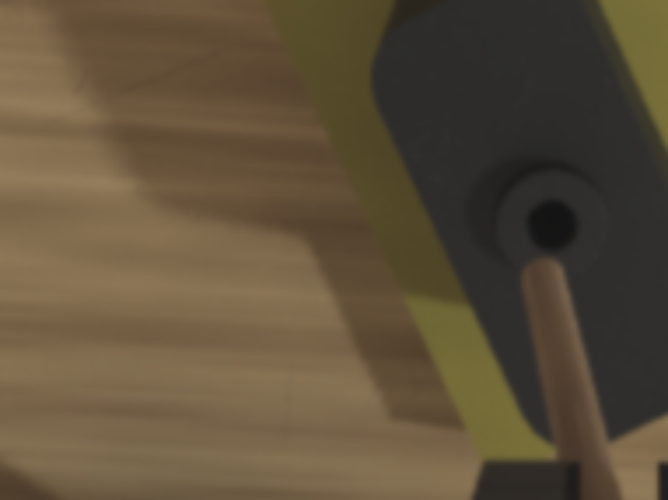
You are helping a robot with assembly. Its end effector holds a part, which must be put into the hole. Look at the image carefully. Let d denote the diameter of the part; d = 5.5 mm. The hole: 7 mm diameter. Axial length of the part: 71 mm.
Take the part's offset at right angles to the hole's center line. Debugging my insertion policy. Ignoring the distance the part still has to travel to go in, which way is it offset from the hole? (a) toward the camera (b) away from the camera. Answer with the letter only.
b
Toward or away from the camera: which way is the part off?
Away from the camera
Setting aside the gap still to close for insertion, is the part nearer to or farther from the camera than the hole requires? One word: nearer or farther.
farther
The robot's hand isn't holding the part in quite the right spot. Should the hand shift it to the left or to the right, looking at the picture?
It should shift it to the right.
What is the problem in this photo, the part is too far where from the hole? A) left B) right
A
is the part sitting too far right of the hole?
no
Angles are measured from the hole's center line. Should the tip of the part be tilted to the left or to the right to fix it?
The tip should be tilted to the right.
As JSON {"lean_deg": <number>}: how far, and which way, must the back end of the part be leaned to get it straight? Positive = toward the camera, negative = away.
{"lean_deg": 3}
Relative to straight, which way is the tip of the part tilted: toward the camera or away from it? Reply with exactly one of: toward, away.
toward
